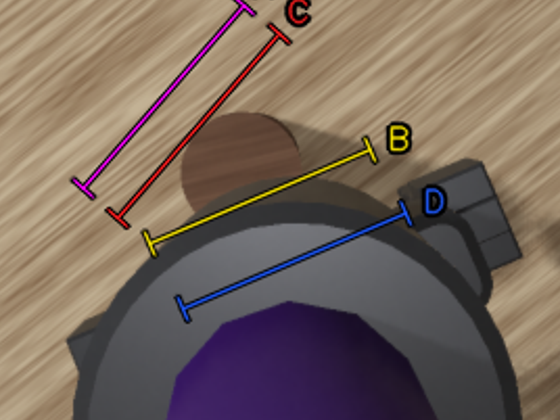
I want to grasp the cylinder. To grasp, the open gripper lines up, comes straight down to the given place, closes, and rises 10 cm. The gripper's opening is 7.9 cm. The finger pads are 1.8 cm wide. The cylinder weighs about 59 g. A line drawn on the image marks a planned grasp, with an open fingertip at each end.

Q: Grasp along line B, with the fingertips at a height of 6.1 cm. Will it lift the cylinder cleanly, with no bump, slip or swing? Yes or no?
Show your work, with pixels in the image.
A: Open fingertips: [149, 243] and [370, 149]
Way in: clear.
The fingers overlap it by 3.6 cm from their tips.
Width at the pads: 3.5 cm
Once gripped, the pads press on it about 10° from head-on.
Weight: about 59 g
Center of mass: [248, 165], 1.1 cm horizontally from the middle of where it's gripped
The pads can hold that.
Answer: Yes
